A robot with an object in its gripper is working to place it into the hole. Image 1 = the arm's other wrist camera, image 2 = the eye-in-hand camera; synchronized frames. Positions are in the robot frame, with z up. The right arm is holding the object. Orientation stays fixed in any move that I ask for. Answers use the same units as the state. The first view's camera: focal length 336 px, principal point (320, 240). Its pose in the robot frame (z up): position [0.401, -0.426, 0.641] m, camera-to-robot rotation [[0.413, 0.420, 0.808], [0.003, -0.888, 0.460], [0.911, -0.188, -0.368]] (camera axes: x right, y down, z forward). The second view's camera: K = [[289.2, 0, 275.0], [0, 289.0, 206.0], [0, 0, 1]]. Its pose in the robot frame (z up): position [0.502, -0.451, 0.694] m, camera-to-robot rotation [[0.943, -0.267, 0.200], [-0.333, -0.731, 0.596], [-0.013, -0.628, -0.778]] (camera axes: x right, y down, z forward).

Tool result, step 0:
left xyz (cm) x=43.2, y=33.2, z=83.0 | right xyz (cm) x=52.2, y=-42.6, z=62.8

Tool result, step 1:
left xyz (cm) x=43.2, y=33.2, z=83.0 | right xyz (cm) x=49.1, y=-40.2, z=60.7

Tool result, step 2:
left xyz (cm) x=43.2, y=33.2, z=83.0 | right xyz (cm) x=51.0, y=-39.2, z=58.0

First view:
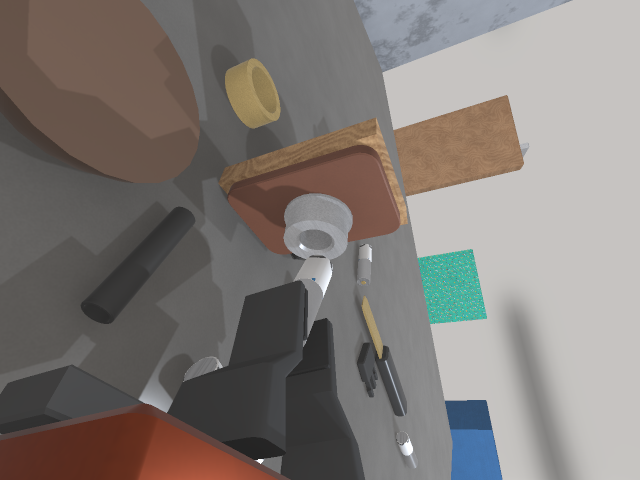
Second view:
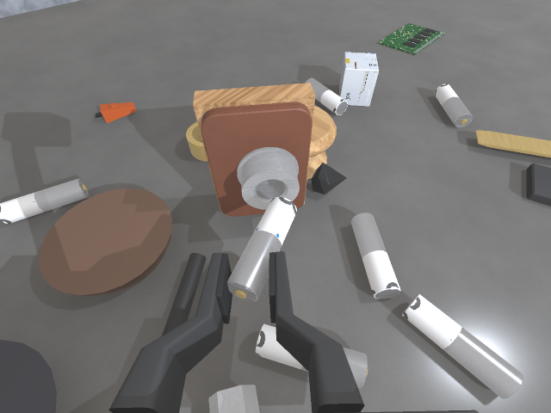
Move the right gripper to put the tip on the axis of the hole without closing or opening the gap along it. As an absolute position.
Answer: x=50.5, y=-39.1, z=57.9
